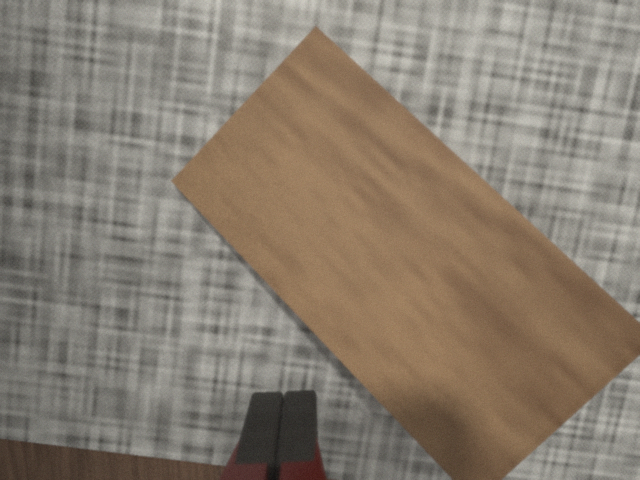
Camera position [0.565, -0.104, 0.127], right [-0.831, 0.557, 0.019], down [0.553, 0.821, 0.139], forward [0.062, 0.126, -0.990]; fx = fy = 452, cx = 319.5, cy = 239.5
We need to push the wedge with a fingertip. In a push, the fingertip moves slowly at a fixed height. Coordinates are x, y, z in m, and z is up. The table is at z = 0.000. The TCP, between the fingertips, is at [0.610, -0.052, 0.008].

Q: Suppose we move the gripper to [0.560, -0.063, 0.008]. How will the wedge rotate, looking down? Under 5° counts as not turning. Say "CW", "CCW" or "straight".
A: straight
